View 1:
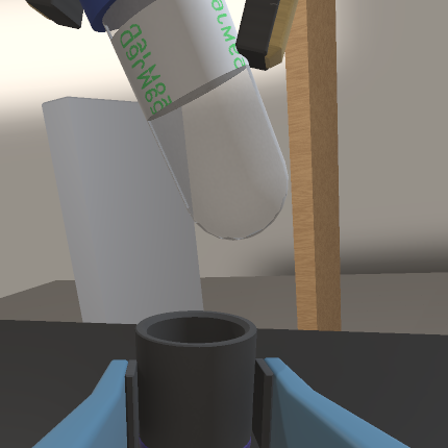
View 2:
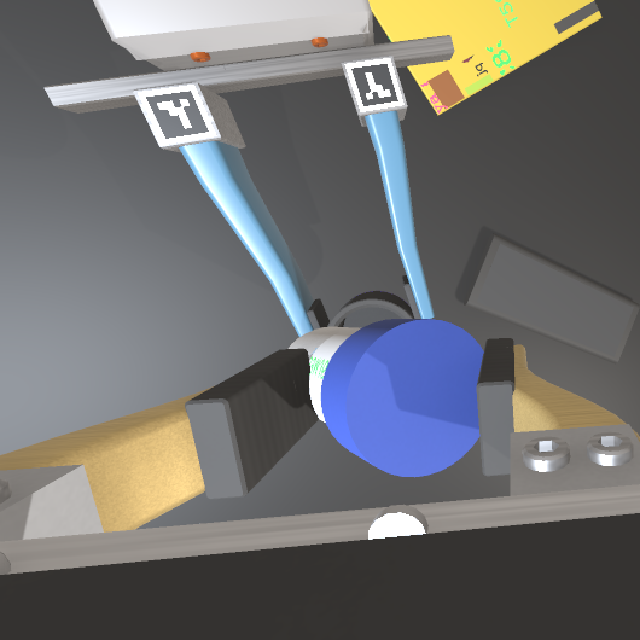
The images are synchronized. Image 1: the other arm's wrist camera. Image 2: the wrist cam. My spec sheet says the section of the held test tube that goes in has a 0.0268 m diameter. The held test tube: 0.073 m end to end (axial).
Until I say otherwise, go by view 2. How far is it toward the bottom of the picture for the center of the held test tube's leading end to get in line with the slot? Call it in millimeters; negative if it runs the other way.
-1.6
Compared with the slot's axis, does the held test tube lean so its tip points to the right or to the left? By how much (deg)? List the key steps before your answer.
Tip at (318, 367)
50 mm back along its center line: (382, 384)
If it were straight, that would be at (280, 423)
The difference has a component of 100.6 px to the right
At about 4.85 px/mm, that's 100.6 / 4.85 = 20.7 mm
Its back end leans asin(20.7 / 50) = 24° that way, so its tip points to the left
Answer: 24° left
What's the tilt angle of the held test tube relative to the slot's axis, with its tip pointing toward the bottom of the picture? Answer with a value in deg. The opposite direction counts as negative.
6
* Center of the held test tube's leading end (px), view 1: (254, 233)
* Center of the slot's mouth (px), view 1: (195, 326)
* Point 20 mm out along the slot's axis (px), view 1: (196, 254)
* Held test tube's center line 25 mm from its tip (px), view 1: (215, 140)
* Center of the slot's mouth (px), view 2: (374, 343)
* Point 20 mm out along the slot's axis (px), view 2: (370, 355)
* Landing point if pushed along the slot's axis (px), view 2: (330, 350)
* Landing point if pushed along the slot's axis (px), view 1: (249, 327)
